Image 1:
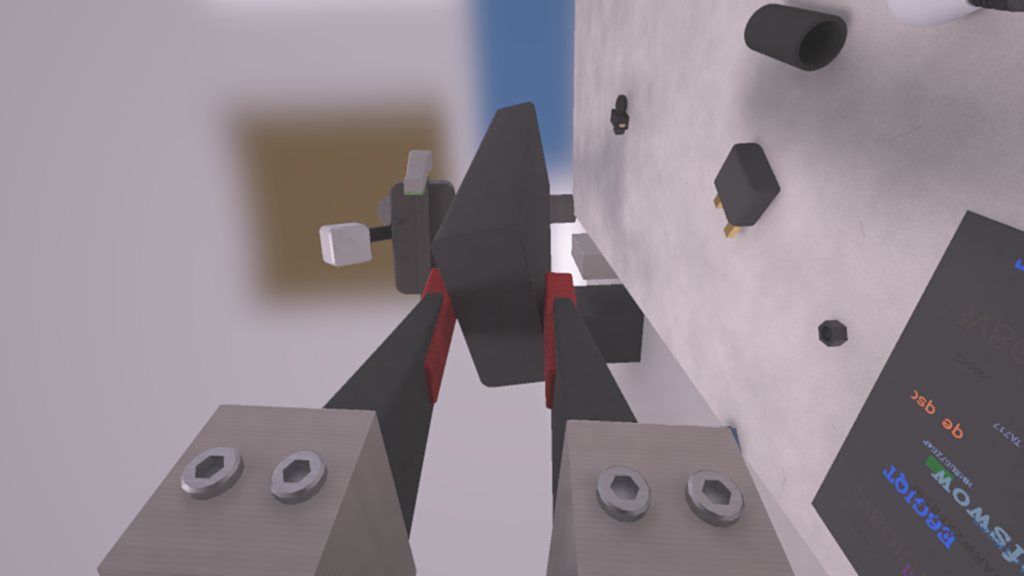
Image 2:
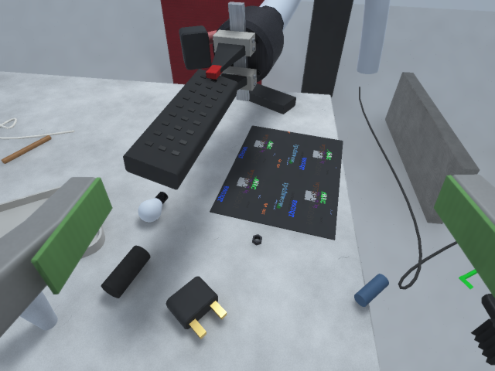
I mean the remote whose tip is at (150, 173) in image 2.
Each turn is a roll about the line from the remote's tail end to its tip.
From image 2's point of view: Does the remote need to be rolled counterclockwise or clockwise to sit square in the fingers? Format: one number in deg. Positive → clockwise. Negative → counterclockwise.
-14.0
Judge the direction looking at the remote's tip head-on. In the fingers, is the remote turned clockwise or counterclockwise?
Clockwise
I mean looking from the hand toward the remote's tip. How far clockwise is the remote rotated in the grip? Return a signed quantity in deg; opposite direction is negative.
-14.0
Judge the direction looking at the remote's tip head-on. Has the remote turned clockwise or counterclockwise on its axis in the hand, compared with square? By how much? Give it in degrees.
Clockwise, 14.0°
